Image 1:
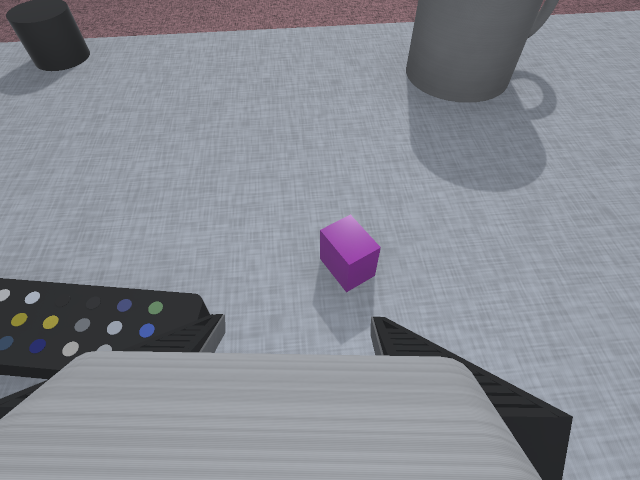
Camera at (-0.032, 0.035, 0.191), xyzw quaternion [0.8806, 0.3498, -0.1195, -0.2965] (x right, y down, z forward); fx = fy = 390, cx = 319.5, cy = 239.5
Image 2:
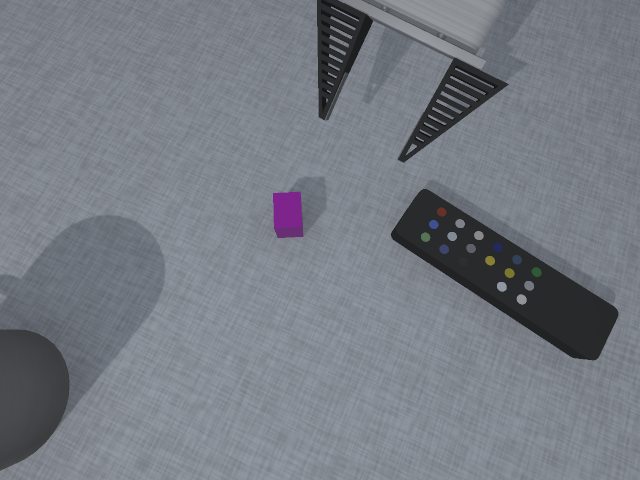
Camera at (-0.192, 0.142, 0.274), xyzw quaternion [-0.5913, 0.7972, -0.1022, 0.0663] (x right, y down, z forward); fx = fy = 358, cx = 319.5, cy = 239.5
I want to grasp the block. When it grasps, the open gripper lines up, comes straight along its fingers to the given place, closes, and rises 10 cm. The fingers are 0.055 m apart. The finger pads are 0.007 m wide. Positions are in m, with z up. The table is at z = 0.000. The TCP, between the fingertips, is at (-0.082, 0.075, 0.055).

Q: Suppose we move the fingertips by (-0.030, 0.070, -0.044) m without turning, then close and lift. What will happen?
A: It's held firmly, and lifts cleanly.

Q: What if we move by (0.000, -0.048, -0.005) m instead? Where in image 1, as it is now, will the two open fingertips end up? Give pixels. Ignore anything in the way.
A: (115, 426) and (278, 429)

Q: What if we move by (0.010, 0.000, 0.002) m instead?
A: (241, 338) and (392, 341)

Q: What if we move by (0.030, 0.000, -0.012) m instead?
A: (281, 387) and (429, 390)

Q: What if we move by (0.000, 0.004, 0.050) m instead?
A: (201, 237) and (396, 240)

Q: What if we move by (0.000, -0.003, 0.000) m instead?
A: (218, 329) and (365, 331)

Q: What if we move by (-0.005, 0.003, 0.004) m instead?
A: (221, 304) and (366, 306)
